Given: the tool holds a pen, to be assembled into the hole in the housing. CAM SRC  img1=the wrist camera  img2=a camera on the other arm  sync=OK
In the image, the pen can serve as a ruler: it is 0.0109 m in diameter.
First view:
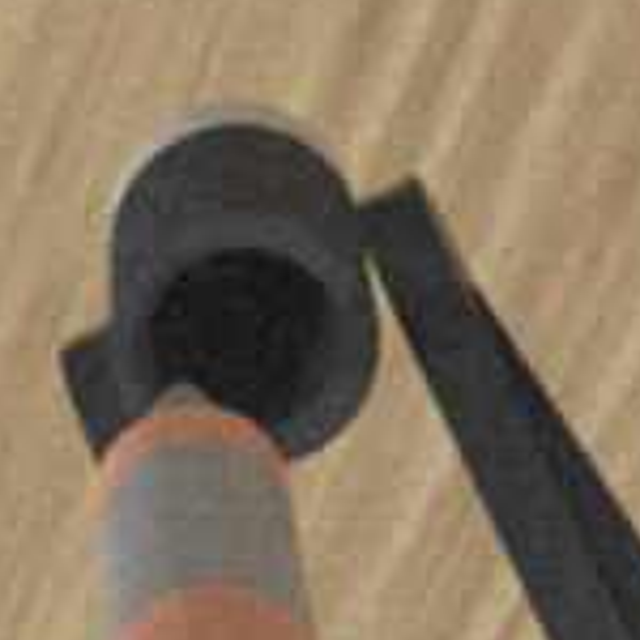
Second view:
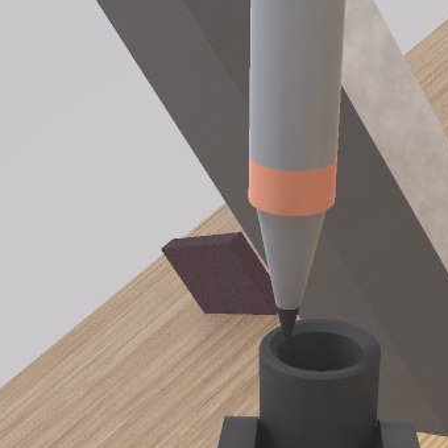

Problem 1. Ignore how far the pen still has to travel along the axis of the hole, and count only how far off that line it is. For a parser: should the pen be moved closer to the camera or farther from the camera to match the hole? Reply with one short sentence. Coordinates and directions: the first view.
It should be moved closer to the camera.
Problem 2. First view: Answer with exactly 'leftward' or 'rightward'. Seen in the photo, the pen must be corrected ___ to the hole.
rightward
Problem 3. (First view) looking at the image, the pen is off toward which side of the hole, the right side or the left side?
the left side
